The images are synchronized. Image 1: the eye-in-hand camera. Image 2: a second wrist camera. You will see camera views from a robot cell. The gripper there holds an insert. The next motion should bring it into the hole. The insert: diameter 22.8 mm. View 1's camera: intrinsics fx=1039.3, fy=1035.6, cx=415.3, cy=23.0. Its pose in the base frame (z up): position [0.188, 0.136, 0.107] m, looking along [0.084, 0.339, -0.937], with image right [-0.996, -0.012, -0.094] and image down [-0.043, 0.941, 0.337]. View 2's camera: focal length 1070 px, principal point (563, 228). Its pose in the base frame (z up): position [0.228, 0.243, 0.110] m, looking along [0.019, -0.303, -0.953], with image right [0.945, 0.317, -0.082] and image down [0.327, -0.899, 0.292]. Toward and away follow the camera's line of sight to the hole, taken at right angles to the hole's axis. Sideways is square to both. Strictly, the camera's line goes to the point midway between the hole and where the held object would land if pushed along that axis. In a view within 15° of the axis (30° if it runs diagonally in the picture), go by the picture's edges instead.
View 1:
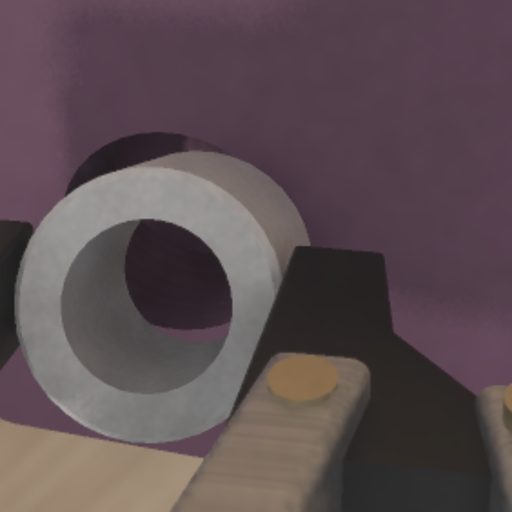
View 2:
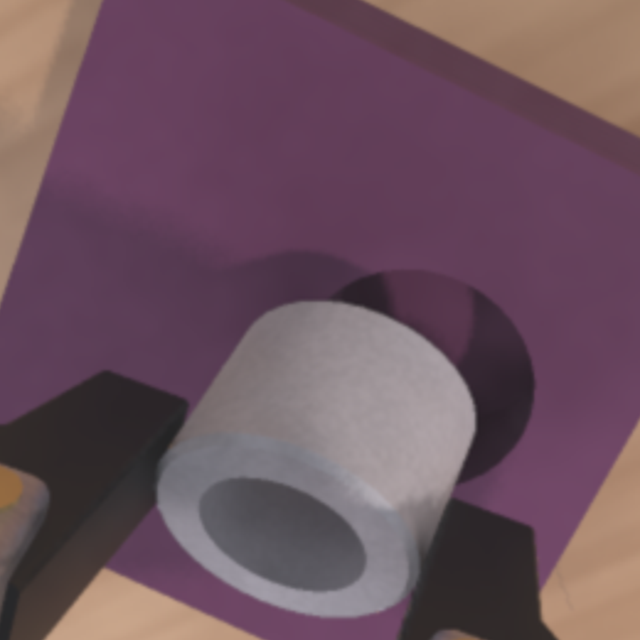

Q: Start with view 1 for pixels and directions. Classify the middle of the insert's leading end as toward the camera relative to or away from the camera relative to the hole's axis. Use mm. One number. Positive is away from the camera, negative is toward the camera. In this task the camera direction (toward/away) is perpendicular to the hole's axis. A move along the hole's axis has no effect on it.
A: -2.2
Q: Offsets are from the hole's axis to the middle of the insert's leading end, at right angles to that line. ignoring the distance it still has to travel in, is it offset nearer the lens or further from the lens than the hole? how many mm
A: nearer the lens, 2.2 mm
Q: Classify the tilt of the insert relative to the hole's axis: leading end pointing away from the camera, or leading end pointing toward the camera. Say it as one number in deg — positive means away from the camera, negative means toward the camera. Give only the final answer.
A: +20
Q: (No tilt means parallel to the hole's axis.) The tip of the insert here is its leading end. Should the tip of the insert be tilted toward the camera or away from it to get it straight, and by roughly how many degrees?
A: Toward the camera, 20°
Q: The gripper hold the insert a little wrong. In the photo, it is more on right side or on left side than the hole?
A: Right side
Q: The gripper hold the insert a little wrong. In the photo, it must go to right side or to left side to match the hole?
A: Left side
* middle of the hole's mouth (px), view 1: (172, 234)
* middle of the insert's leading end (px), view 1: (196, 267)
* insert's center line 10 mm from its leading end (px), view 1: (167, 290)
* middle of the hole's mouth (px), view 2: (415, 382)
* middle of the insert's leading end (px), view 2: (356, 395)
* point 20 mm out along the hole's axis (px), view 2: (361, 490)
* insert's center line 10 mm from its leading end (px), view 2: (312, 479)
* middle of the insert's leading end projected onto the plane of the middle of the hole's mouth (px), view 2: (372, 369)
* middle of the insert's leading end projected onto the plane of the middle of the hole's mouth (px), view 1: (213, 236)
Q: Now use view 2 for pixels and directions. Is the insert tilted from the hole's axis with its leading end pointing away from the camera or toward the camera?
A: toward
